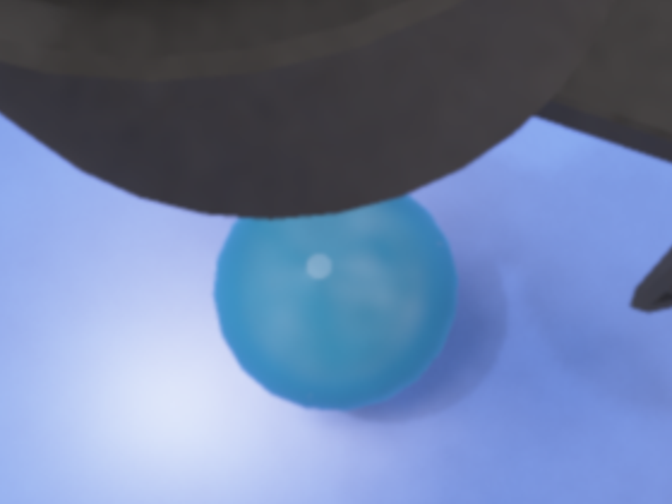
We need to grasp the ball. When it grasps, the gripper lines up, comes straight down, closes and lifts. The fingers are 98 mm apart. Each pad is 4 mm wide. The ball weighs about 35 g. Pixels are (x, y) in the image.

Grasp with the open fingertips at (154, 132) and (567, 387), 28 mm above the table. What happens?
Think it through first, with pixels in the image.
Way in: clear.
The fingers overlap it by 20 mm from their tips.
Width at the pads: 45 mm
Once gripped, the pads press on it about 15° from head-on.
Weight: about 35 g
Center of mass: (338, 289), 7 mm horizontally from the middle of where it's gripped
The pads can hold that.
Answer: It's held firmly, and lifts cleanly.
